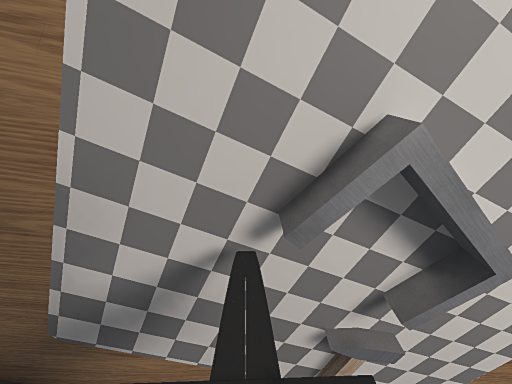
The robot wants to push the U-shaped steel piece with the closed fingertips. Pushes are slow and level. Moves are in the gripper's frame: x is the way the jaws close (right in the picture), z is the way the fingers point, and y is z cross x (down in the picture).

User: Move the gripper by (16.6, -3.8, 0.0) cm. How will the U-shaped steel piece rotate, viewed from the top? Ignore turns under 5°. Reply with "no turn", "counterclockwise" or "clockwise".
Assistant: clockwise
